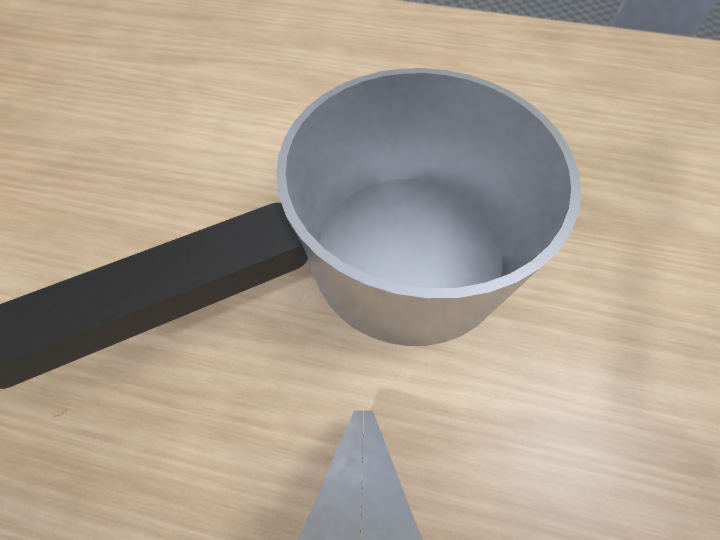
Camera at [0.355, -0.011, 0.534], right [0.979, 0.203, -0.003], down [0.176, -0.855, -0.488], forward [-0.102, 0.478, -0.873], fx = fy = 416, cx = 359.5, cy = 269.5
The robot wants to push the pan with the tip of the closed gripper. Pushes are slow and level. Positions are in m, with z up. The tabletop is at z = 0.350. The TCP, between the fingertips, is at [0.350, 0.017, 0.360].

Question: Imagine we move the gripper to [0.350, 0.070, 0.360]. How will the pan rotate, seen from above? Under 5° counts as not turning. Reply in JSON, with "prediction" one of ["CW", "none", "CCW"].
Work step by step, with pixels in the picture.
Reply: The push goes from [363, 421] to [385, 301].
In the picture, it goes mostly up.
The center of mass is at [400, 228]. Projected to the push's height, it's at [397, 247].
The push's line passes through the center of mass.
Pushing up, through the center of mass, slides it with almost no turn.
Answer: {"prediction": "none"}

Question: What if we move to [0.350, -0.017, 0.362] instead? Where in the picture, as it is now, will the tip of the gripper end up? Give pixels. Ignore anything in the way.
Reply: [344, 516]

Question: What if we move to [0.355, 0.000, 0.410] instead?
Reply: [367, 456]
